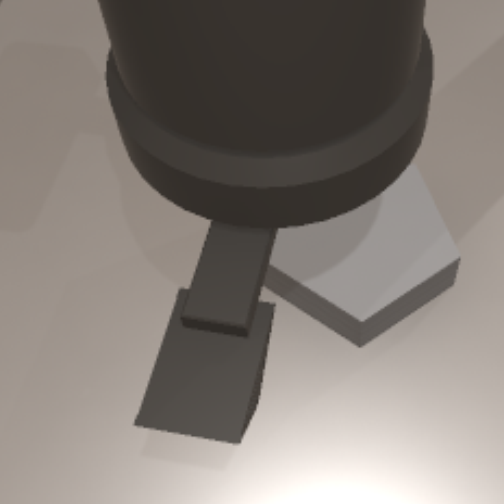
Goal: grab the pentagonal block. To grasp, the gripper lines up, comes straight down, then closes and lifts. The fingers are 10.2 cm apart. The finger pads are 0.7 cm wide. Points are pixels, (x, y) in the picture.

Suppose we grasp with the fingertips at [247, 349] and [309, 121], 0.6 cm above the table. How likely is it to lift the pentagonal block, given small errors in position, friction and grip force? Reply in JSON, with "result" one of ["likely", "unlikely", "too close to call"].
{"result": "too close to call"}
